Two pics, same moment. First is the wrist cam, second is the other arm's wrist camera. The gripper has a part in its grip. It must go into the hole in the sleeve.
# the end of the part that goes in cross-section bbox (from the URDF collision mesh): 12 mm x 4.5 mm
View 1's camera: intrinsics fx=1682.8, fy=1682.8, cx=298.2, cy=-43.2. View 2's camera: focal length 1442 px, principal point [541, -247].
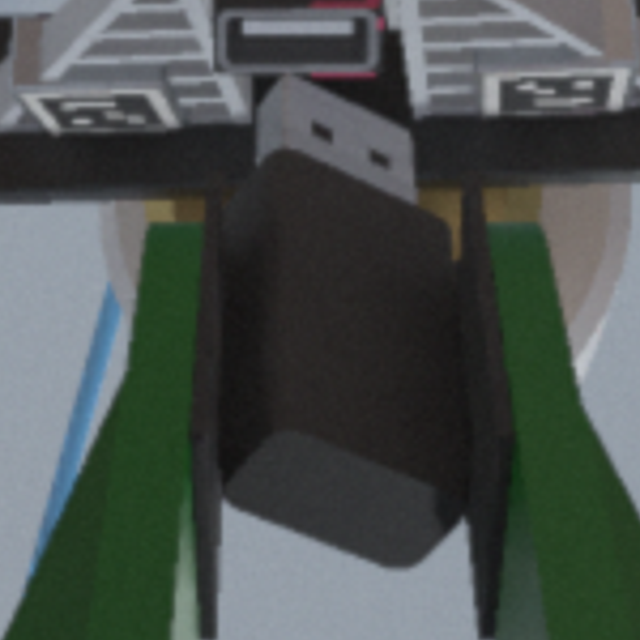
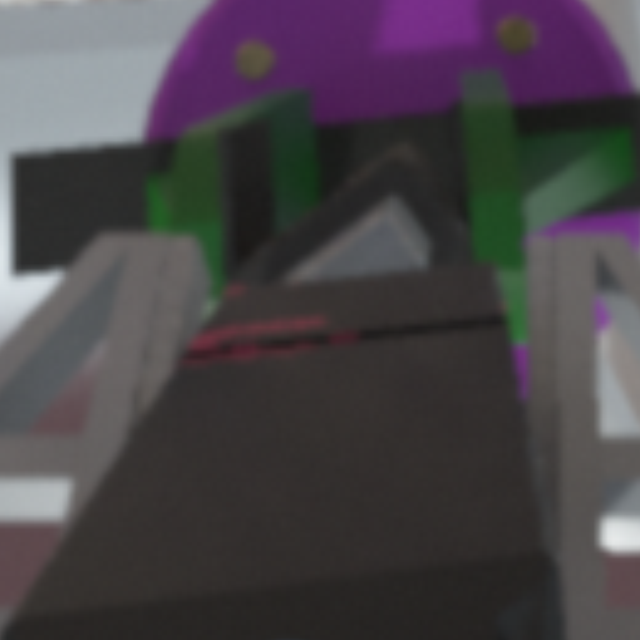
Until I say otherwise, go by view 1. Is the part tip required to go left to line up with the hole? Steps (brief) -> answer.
Tip at [334, 119], hole at [297, 40]
Gap along the axis ≈ 12.2 mm
Pushed straight in, it lands at [330, 40]
Its miss has a component of 32.8 px right
Scale that way ≈ 11.4 px/mm
Offset = 32.8 / 11.4 = 2.9 mm
So: Yes
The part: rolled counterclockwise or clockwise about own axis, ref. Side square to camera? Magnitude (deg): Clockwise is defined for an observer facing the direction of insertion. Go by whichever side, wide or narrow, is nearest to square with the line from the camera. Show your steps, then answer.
Across its tip, its midline runs from [271, 89] to [396, 149]
Square to the camera, that would run from [261, 121] to [408, 117]
So it's rolled about 33° clockwise
So: 33 degrees clockwise
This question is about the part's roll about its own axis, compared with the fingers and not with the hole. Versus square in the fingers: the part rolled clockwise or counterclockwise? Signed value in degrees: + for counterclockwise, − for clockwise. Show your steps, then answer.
Across its tip, its midline runs from [271, 89] to [396, 149]
Square in the fingers, that would run from [261, 119] to [408, 119]
So it's rolled about 31° clockwise
So: -31
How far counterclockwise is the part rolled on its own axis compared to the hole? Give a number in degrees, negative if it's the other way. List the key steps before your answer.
Across its tip, its midline runs from [271, 89] to [396, 149]
Matched to the hole, that would run from [261, 119] to [408, 119]
So it's rolled about 31° clockwise
So: -31
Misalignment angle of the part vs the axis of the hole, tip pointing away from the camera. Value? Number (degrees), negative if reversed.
-4
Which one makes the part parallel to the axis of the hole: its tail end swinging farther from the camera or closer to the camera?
Closer
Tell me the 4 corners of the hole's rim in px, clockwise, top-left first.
[226, 17], [369, 16], [368, 64], [227, 65]
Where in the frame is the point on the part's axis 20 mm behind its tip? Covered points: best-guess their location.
[339, 295]
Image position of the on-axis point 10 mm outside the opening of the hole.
[299, 105]
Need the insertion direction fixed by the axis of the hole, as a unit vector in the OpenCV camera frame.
[-0.01, -0.49, 0.87]
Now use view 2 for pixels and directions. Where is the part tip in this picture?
[328, 298]
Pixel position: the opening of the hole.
[365, 345]
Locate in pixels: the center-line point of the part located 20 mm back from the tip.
[352, 258]
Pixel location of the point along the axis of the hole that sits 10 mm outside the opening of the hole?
[373, 303]
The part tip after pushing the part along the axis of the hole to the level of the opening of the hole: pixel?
[312, 349]
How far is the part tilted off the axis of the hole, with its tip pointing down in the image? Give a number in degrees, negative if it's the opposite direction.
-4
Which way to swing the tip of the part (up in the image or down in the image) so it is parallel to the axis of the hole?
Down
